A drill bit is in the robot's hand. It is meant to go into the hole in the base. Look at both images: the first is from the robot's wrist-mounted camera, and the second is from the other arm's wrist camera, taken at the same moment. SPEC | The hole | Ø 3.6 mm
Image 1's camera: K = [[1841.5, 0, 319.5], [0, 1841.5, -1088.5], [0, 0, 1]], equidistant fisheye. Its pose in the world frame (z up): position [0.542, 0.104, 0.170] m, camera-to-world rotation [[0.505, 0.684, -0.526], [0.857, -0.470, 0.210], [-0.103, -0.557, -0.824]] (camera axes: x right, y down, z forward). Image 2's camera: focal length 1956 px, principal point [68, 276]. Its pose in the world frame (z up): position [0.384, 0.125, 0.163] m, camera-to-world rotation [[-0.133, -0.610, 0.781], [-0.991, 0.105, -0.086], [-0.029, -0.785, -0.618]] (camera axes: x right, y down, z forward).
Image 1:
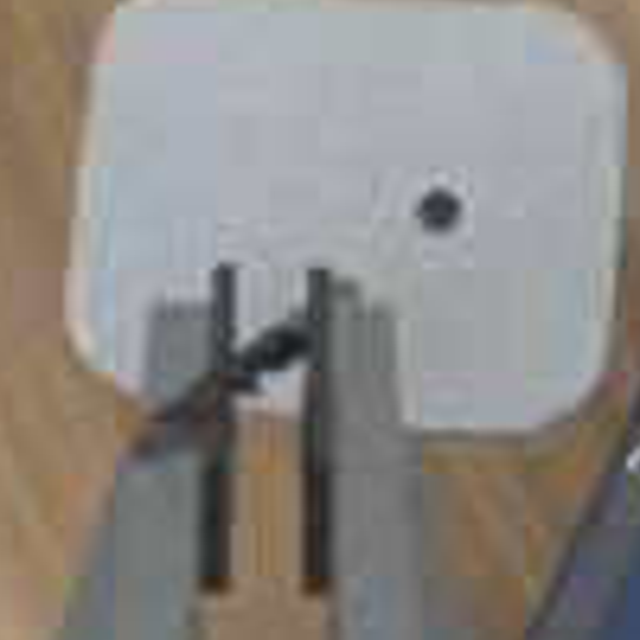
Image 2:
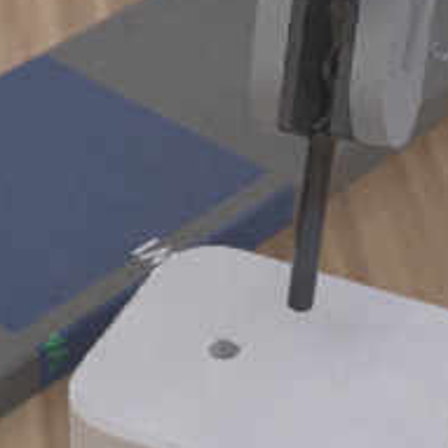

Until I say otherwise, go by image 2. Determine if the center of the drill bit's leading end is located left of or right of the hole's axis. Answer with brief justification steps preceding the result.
Leading end at [299, 305], hole at [223, 347]
Gap along the axis ≈ 3.6 mm
Pushed straight in, it lands at [298, 329]
Its miss has a component of 73.9 px right
Scale that way ≈ 8.63 px/mm
Offset = 73.9 / 8.63 = 8.6 mm
Answer: right
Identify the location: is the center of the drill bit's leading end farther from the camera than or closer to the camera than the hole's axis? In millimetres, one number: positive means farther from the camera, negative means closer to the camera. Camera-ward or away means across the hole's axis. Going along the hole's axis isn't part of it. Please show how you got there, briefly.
Leading end at [299, 305], hole at [223, 347]
Gap along the axis ≈ 3.6 mm
Pushed straight in, it lands at [298, 329]
Its miss has a component of 21.9 px farther from the camera
Scale that way ≈ 5.52 px/mm
Offset = 21.9 / 5.52 = 4.0 mm
Answer: +4.0
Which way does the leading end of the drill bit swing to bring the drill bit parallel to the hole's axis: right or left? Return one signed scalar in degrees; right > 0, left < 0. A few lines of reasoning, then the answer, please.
Leading end at [299, 305]
30 mm back along its center line: [330, 91]
If it were straight, that would be at [312, 86]
The difference has a component of 18.0 px right
At about 9.49 px/mm, that's 18.0 / 9.49 = 1.9 mm
Its rear end leans asin(1.9 / 30) = 4° that way, so its leading end points left
Answer: +4
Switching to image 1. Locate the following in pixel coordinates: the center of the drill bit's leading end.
[343, 293]
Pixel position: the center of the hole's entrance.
[438, 213]
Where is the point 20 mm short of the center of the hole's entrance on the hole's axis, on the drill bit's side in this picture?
[425, 243]
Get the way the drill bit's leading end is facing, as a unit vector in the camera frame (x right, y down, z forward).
[0.17, 0.56, 0.81]
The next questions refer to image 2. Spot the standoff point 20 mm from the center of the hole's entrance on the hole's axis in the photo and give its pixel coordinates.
[227, 208]
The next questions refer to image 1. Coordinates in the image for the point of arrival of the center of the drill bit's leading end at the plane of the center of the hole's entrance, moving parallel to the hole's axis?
[348, 286]
